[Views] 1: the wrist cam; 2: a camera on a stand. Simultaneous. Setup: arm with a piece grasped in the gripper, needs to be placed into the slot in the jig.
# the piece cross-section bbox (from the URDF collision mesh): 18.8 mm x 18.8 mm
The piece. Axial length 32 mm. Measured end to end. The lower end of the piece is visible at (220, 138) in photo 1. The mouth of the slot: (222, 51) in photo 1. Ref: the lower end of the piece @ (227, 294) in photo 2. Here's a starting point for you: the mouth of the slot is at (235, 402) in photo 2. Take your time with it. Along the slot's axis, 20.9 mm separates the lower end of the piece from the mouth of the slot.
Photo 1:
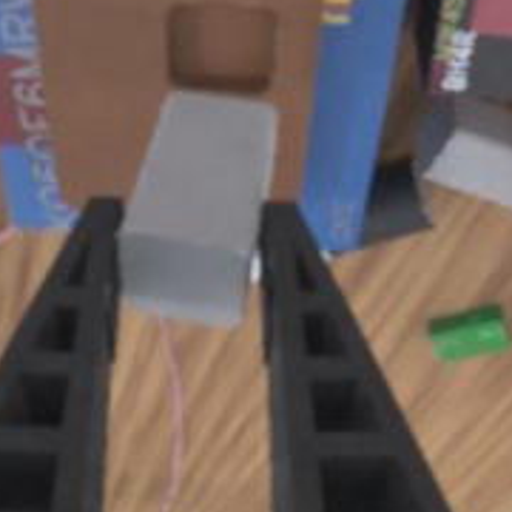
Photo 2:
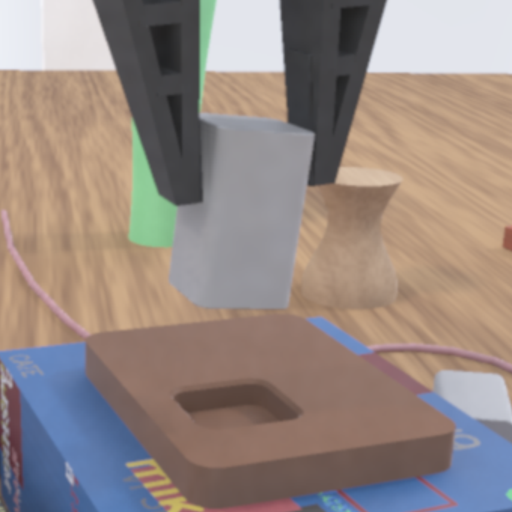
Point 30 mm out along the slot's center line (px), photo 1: (210, 159)
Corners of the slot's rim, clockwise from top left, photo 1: (169, 3), (280, 10), (273, 97), (170, 90)
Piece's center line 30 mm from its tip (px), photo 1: (184, 270)
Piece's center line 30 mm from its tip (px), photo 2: (248, 135)
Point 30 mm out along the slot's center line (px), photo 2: (241, 252)
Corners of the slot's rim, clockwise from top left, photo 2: (168, 389), (261, 378), (305, 416), (206, 429)
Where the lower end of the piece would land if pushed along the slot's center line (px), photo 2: (223, 396)
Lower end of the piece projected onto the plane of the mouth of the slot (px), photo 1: (228, 66)
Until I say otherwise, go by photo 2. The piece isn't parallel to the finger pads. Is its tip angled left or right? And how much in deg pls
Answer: Left, 10°
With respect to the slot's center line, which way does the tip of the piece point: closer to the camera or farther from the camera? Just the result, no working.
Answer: Closer
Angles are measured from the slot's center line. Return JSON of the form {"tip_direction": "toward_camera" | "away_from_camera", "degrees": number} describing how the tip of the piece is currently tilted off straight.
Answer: {"tip_direction": "toward_camera", "degrees": 3}
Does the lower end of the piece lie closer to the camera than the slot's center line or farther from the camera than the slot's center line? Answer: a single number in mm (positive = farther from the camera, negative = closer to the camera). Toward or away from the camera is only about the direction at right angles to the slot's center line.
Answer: +2.7
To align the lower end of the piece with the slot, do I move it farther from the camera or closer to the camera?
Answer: Closer
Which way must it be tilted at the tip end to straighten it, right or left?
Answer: right
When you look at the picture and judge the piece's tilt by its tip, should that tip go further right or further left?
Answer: The tip should go further right.
